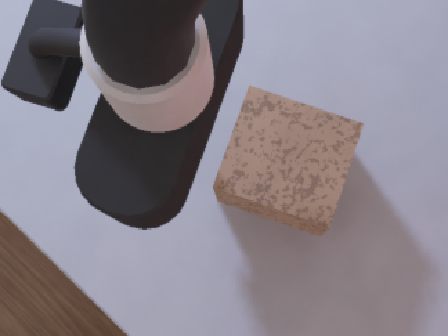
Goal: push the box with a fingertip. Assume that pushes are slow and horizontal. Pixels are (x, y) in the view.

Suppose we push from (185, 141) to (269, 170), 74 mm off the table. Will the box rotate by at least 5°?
Yes
